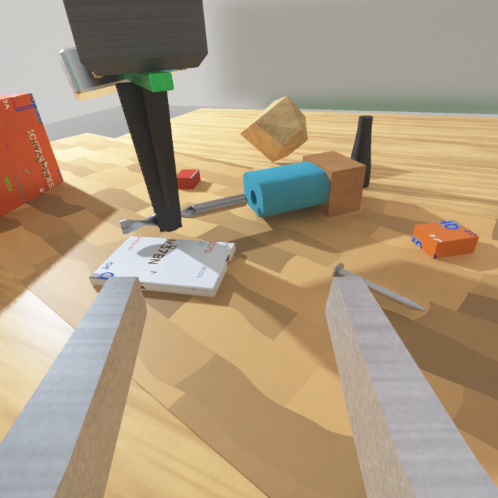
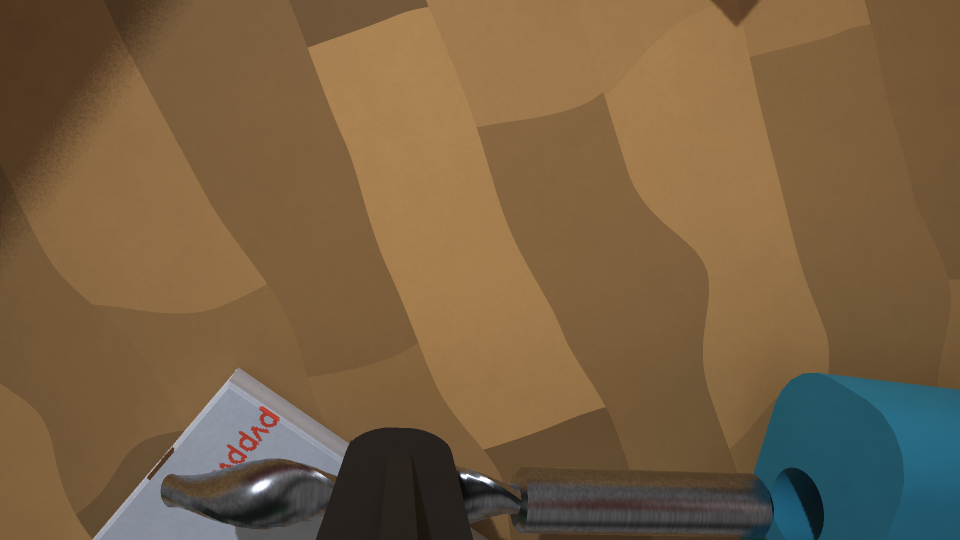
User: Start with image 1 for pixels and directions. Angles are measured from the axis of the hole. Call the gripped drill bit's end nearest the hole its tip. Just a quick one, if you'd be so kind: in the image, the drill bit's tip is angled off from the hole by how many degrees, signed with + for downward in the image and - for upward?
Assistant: -2°
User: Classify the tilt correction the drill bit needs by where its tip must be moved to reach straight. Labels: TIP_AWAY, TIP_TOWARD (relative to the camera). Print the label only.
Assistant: TIP_TOWARD
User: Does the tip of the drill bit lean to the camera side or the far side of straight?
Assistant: It leans to the far side, by 3°.
